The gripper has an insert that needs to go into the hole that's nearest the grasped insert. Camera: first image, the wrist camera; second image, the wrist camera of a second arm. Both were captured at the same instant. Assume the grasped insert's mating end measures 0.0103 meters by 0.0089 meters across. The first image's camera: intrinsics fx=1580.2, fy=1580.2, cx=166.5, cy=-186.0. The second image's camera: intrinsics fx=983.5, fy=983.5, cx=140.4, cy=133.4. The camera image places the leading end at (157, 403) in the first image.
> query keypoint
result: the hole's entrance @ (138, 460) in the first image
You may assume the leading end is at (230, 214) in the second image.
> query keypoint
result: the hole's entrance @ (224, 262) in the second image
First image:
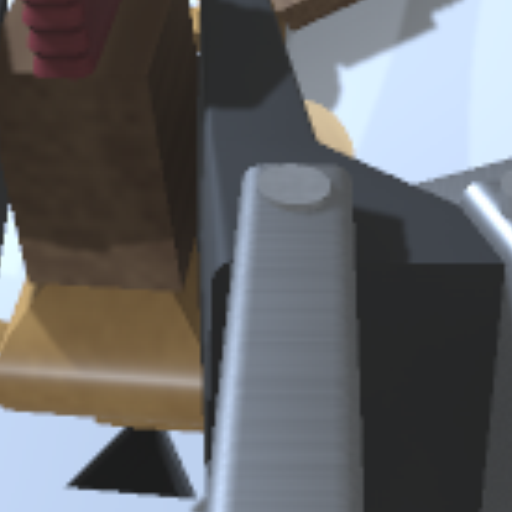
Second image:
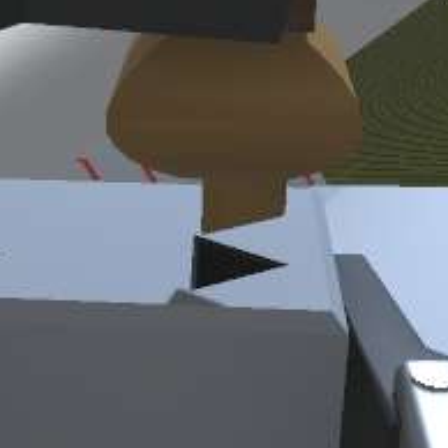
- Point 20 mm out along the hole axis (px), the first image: (112, 309)
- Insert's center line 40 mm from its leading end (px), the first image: (94, 62)
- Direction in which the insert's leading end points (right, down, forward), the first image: [0.12, 0.87, 0.48]
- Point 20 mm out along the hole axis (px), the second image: (229, 99)
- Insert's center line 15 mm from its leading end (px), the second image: (233, 85)
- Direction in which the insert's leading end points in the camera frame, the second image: [0.01, 0.93, 0.37]
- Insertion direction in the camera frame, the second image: [0.01, 0.92, 0.39]
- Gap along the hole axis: 7.5 mm
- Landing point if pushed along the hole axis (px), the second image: (228, 274)
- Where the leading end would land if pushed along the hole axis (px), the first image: (165, 458)
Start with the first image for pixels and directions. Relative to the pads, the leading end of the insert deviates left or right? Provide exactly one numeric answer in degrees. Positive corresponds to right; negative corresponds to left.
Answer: 8
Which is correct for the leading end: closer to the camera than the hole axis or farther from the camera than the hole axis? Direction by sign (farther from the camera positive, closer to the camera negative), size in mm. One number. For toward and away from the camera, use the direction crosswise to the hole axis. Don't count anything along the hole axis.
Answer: -0.4
